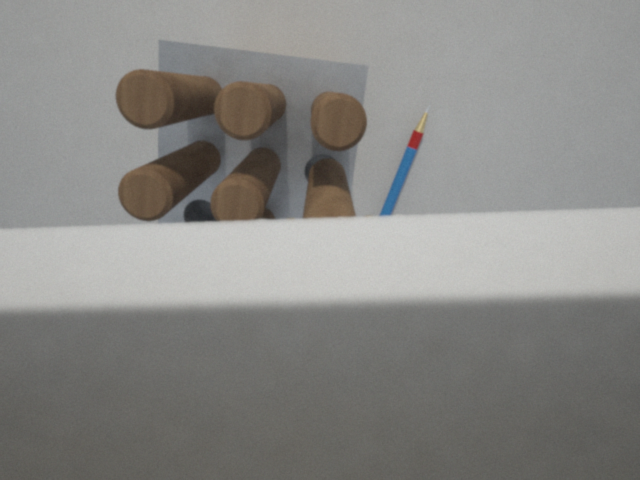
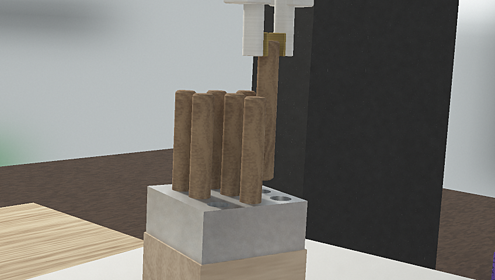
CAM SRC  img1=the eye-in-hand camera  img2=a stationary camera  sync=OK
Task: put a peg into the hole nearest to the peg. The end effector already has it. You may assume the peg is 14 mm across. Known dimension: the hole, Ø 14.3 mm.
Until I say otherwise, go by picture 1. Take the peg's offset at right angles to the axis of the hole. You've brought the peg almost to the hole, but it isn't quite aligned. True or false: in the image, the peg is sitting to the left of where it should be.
False
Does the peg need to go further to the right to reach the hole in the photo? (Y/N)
N
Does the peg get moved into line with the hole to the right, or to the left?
left
